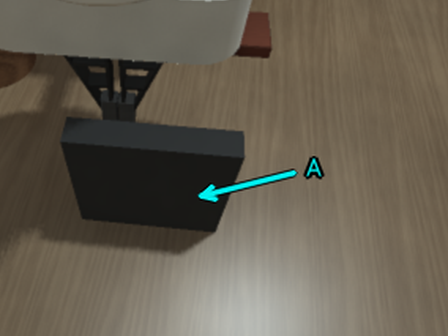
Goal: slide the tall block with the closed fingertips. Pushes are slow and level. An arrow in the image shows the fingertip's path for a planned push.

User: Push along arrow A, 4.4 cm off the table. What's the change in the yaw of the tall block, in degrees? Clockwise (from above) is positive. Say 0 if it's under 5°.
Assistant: 11
